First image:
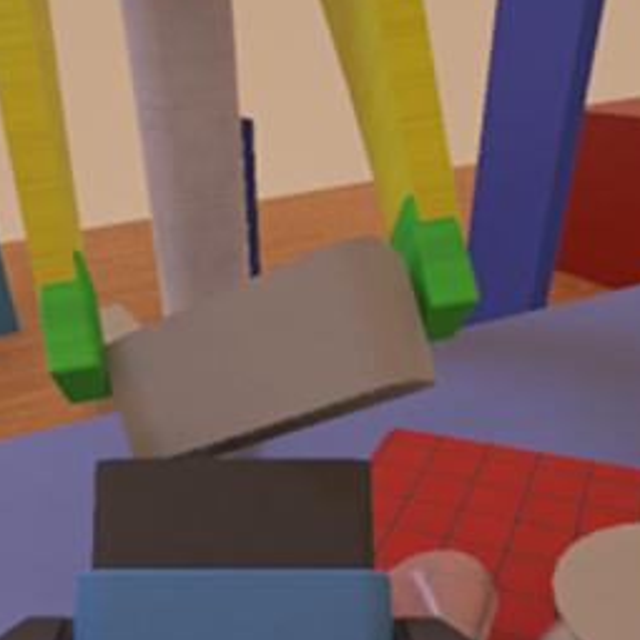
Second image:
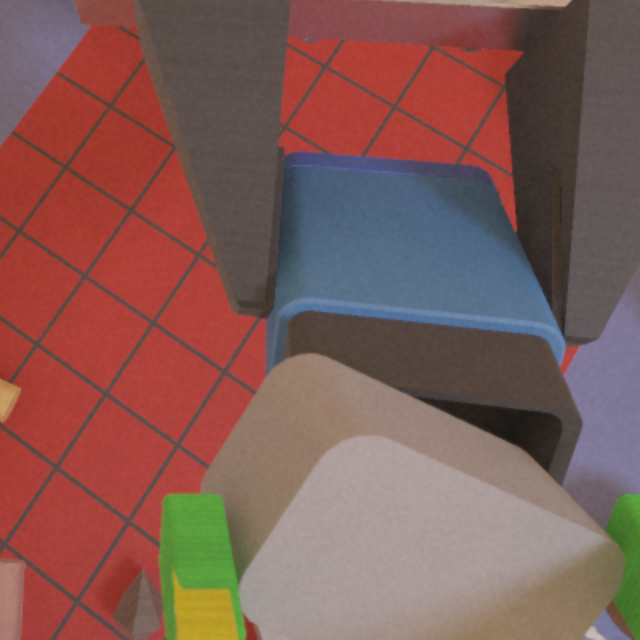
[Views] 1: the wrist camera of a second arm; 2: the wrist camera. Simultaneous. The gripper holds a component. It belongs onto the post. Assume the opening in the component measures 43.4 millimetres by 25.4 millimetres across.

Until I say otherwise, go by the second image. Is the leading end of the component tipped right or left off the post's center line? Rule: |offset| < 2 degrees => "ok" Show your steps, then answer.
Leading end at (370, 483)
20 mm back along its center line: (436, 582)
If it were straight, that would be at (386, 605)
The difference has a component of 53.9 px right
At about 8.33 px/mm, that's 53.9 / 8.33 = 6.5 mm
Its back end leans asin(6.5 / 20) = 19° that way, so its leading end points left
So: Left
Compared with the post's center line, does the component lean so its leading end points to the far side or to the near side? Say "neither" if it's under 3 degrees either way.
Far side
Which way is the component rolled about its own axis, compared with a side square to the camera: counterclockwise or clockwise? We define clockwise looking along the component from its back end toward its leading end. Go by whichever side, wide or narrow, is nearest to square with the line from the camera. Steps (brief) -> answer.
Across its leading end, its midline runs from (317, 560) to (425, 402)
Square to the camera, that would run from (285, 535) to (456, 429)
So it's rolled about 28° counterclockwise
So: Counterclockwise
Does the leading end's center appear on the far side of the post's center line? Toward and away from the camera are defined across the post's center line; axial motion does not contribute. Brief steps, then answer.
The second image: leading end at (370, 483), post at (422, 450)
The first image: leading end at (286, 428), post at (233, 477)
Let g be the gap along the axis, d the offset away from the second image's camera, and s the offset to the right in the second image
s ≈ -8.2 mm
In the second image it looks 3.9 mm out along the axis: 0.71 g + 0.7 d + 0.03 s = 3.9
In the first image it looks 8.0 mm out along the axis: 0.97 g - 0.23 d + 0.07 s = 8.0
Solving: g = 8.3 mm, d = -2.5 mm
So: No
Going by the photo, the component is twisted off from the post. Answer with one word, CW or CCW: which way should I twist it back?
CCW
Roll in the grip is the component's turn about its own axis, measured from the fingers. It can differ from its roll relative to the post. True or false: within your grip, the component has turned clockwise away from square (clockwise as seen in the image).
True
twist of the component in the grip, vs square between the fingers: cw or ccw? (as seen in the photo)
cw
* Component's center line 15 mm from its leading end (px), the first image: (260, 339)
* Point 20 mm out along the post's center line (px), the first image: (233, 360)
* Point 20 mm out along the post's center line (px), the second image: (445, 561)
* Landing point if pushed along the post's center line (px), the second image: (365, 441)
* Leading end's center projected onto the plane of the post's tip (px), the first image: (286, 477)
